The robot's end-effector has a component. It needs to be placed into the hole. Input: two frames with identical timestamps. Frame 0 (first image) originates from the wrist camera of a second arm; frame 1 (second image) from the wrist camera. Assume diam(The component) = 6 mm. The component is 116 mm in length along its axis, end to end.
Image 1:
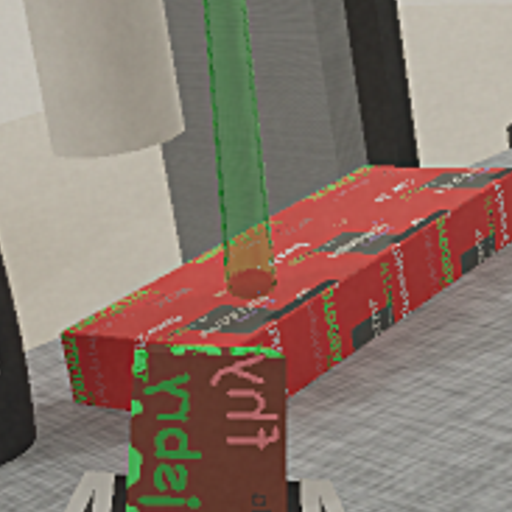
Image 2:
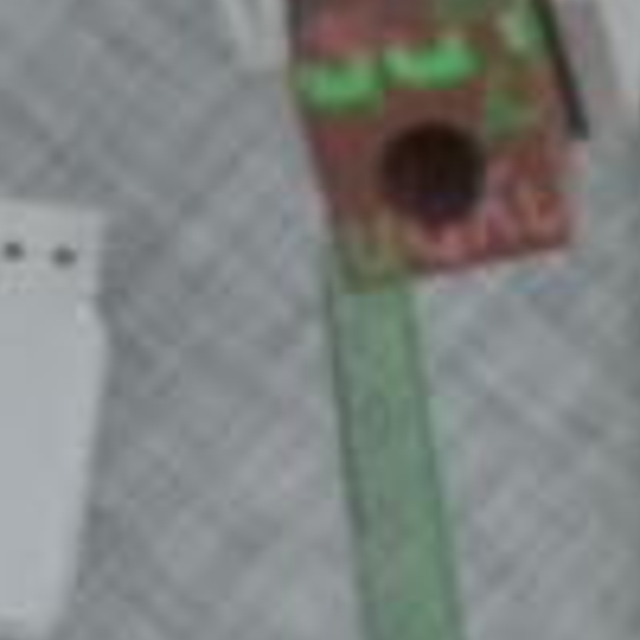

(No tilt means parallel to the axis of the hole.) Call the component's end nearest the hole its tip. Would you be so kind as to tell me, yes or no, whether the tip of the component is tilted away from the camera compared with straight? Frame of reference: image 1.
No

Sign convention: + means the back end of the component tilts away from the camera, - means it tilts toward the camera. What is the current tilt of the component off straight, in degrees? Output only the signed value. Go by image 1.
+13.3

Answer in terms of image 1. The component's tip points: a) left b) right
b

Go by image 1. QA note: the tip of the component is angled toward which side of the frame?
Right

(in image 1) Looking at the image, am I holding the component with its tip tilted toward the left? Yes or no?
No

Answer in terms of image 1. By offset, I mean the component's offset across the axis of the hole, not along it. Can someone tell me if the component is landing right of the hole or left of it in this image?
It's landing right of it.

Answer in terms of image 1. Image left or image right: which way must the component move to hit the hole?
Image left

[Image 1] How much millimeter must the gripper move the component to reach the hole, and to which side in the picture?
5 mm to the left

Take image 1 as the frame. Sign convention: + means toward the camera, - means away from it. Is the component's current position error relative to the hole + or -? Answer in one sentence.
The error is -.

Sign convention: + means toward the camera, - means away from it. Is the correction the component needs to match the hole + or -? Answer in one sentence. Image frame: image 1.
The correction is +.

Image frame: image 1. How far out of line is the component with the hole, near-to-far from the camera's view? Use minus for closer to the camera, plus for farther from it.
+1 mm
